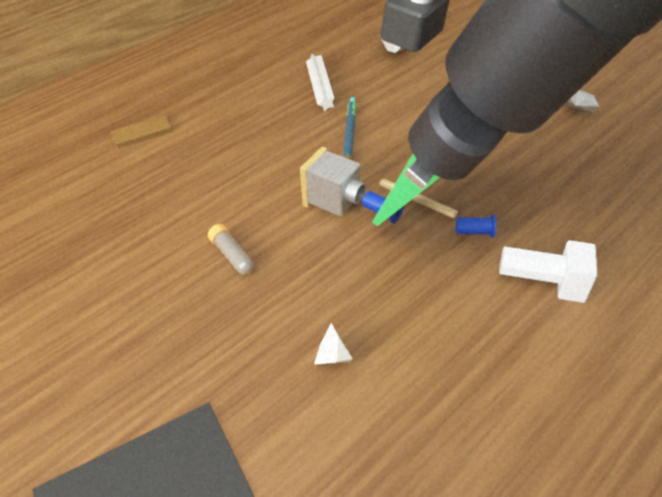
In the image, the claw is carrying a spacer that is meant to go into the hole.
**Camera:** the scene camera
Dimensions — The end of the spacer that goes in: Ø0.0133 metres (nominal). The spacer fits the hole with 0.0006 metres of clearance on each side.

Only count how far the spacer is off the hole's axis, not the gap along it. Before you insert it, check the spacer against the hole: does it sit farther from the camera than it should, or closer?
Closer

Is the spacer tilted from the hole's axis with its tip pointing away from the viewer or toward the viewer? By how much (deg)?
Away, 2°
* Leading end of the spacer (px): (366,198)
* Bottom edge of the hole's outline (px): (357,202)
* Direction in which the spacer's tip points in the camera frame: [-0.81, -0.41, 0.42]
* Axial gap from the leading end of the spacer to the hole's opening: 8.2 mm
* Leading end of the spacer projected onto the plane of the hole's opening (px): (357,195)
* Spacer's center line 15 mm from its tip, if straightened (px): (383,205)
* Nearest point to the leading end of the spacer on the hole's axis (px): (369,197)
